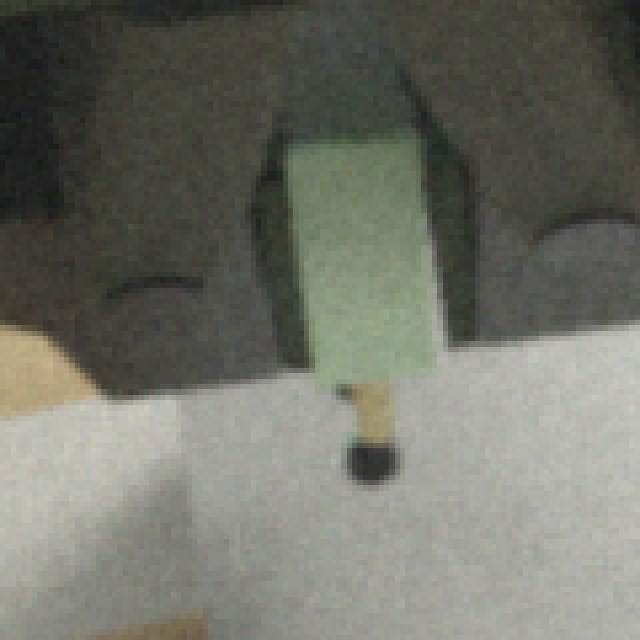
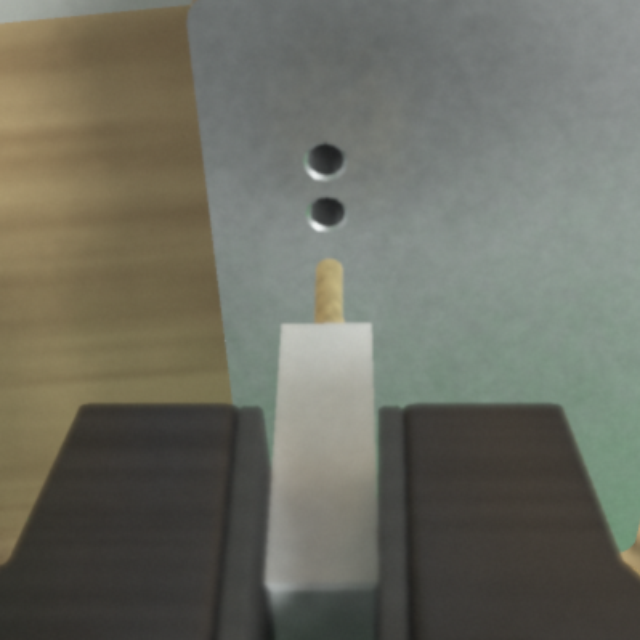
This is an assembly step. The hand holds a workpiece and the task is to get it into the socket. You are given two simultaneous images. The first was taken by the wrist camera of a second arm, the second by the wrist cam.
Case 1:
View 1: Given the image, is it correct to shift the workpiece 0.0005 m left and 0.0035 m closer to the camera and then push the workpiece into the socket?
Not yet. That move goes the wrong way. Shift the workpiece 0.0005 m left and 0.0035 m farther from the camera. Then push it straight in.
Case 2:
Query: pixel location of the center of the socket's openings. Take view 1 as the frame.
[364, 416]
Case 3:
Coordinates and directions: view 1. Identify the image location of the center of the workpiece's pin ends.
[370, 383]
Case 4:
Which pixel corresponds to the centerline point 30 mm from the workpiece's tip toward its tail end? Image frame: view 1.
[337, 60]
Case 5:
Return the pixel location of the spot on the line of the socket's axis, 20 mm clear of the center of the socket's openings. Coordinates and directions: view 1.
[336, 221]
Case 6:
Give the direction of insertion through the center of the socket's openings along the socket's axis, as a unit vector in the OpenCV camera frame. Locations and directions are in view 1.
[0.04, 0.36, 0.93]
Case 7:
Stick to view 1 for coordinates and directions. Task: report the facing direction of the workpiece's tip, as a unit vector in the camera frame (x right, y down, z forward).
[0.02, 0.36, 0.93]
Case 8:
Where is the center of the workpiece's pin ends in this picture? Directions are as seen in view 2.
[330, 295]
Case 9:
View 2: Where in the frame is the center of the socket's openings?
[326, 188]
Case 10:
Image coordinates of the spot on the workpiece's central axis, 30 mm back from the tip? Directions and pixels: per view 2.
[325, 620]
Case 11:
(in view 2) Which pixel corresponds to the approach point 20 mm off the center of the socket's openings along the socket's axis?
[317, 348]
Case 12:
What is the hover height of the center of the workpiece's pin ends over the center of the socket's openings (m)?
0.0097 m
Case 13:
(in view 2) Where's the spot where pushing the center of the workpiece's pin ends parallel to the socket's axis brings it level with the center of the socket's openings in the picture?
[333, 224]
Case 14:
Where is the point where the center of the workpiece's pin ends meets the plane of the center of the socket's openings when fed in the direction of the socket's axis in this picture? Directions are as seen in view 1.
[382, 472]
